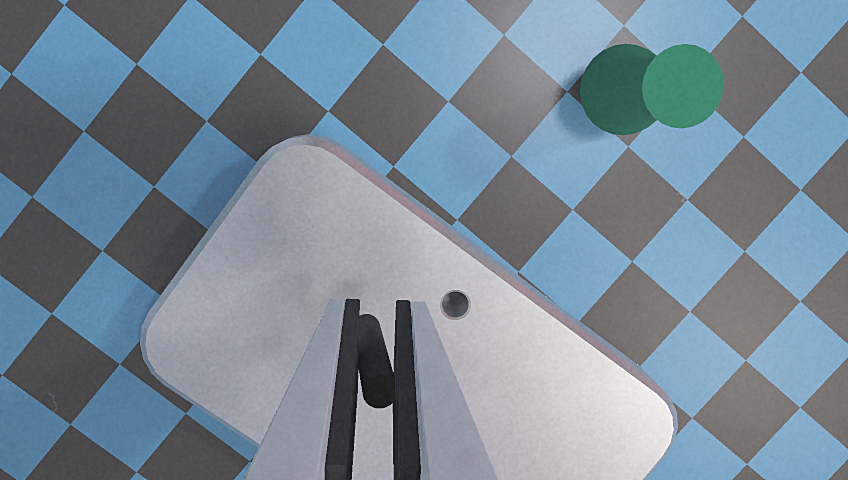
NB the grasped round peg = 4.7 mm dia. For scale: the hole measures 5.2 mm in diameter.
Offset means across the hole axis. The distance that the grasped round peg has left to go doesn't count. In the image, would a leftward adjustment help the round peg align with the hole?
No

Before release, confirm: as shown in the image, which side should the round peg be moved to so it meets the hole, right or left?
Right

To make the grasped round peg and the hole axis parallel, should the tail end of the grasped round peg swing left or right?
left

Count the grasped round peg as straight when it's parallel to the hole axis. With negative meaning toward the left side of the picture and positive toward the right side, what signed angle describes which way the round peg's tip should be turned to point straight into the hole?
+5°

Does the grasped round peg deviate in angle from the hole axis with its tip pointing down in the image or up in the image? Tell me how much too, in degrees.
up, 1°

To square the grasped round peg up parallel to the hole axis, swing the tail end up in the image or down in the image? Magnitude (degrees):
up, 1°

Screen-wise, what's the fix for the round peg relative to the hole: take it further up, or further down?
Take it further down on the screen.

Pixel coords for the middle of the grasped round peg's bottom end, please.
(366, 327)

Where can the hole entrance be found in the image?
(455, 305)

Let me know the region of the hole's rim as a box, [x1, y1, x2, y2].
[442, 291, 468, 318]

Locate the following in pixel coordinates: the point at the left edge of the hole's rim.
(442, 305)

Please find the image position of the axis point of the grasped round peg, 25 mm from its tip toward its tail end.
(378, 382)

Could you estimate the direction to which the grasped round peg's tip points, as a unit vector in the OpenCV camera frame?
[-0.14, -0.19, 0.97]

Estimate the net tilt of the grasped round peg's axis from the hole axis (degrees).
5°

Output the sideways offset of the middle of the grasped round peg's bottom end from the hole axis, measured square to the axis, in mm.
16.7 mm
